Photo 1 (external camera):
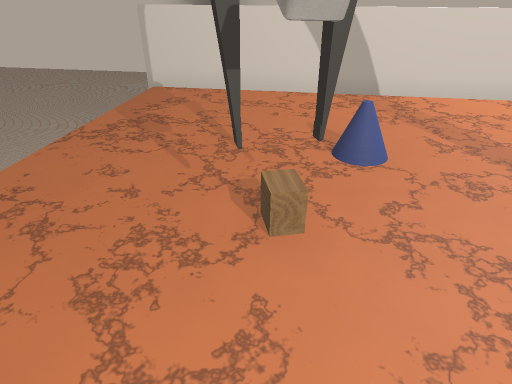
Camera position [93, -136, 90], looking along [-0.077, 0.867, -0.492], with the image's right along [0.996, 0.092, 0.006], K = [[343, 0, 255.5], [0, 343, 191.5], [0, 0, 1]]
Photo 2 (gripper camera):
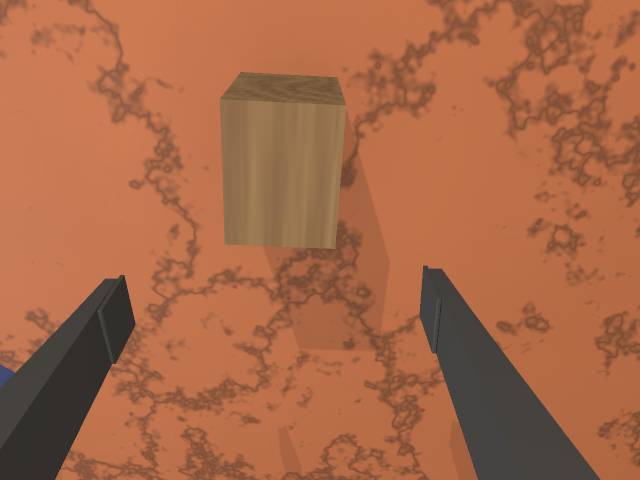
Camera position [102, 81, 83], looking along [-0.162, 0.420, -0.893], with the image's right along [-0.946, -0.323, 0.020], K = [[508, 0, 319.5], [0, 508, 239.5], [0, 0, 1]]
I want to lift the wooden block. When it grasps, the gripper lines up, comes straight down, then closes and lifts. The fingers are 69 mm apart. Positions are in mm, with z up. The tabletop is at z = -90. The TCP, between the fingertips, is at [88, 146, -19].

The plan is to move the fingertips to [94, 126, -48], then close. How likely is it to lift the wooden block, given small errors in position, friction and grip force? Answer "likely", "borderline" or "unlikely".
borderline

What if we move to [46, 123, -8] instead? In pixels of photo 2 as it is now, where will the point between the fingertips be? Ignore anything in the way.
[495, 288]

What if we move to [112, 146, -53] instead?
[203, 210]

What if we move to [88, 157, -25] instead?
[267, 317]

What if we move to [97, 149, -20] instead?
[236, 290]
